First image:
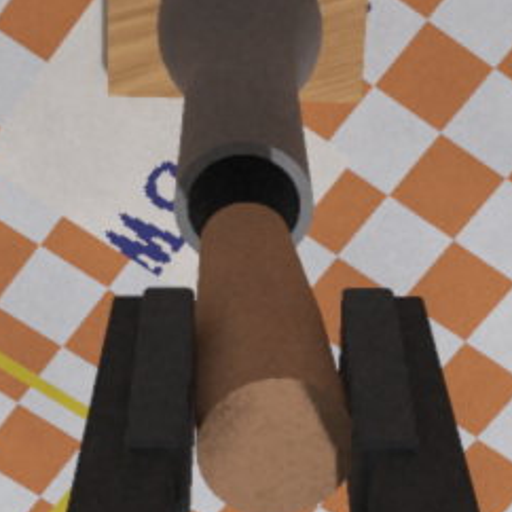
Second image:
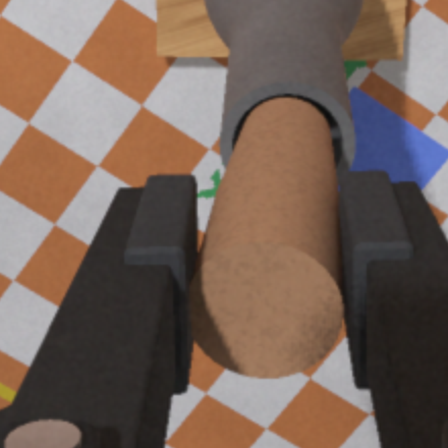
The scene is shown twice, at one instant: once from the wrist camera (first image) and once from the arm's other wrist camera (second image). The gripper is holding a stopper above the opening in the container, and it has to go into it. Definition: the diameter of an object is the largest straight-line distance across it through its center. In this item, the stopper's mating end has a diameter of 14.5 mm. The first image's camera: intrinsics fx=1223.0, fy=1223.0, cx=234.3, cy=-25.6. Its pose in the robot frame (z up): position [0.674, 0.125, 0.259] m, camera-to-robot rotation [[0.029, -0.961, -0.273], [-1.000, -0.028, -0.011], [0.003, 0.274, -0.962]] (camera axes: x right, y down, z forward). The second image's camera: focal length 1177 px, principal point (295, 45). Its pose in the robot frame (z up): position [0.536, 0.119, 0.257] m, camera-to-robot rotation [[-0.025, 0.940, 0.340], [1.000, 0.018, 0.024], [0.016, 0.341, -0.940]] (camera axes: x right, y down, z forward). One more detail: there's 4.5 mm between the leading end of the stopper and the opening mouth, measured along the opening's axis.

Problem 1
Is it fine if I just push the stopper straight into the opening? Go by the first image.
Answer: No. Tilt the stopper's rear end 3.6 degrees left, pivoting on its tip. Move the stopper 3 mm to the near side. Then push it straight in.
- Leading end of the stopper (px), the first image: (245, 244)
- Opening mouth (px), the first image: (243, 206)
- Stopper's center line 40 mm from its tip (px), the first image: (276, 447)
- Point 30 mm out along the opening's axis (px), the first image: (246, 335)
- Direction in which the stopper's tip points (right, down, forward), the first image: [-0.07, -0.27, 0.96]
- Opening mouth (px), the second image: (287, 145)
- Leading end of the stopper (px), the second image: (286, 138)
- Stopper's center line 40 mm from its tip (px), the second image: (264, 310)
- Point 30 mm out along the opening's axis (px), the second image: (290, 260)
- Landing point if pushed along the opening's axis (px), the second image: (286, 124)
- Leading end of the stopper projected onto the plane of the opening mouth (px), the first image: (244, 227)
